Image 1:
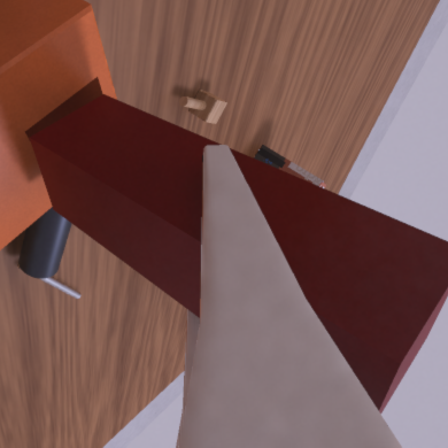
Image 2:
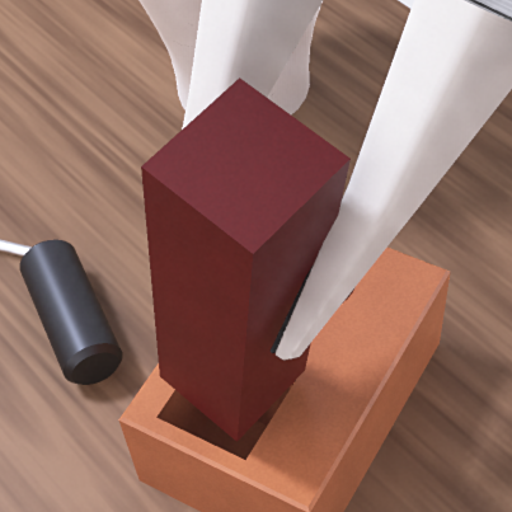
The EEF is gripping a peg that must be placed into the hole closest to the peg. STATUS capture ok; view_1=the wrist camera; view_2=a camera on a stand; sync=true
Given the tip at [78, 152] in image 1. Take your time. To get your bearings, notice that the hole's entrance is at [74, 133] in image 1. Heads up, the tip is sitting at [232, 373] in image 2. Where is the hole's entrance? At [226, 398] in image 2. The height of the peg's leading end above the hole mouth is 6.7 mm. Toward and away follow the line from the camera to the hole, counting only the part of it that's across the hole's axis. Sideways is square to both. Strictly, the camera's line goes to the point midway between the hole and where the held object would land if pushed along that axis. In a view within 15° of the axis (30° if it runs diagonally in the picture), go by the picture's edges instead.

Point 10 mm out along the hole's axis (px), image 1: [95, 149]
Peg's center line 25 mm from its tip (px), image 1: [136, 186]
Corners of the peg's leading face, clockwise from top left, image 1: [29, 137], [103, 94], [117, 165], [53, 209]
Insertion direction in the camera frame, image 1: [-0.67, -0.53, 0.52]
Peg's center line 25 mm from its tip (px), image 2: [235, 331]
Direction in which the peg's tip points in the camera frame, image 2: [-0.01, 0.39, 0.92]
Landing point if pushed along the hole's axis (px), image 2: [234, 386]
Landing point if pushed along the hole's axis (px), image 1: [64, 141]
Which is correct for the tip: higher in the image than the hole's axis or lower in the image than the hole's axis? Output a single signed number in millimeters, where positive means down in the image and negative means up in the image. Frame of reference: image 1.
+4
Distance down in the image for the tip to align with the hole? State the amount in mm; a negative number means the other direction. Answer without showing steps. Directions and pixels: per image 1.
-4
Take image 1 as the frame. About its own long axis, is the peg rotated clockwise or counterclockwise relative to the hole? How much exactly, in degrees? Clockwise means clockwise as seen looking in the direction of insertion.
11.7 degrees clockwise
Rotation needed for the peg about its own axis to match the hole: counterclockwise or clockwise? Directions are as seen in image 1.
Counterclockwise
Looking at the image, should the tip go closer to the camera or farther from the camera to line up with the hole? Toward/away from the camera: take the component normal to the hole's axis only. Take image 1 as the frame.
Farther
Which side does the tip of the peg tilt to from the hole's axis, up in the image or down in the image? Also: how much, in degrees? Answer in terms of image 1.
6.7 degrees down
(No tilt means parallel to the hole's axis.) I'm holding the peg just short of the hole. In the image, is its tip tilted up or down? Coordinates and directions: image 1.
Down
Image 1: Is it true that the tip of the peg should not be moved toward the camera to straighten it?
No
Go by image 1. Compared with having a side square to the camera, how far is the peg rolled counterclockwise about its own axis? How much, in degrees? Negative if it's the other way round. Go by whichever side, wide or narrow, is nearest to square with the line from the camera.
-35.9
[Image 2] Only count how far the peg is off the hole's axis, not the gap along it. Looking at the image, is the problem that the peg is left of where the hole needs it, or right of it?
It's right of it.
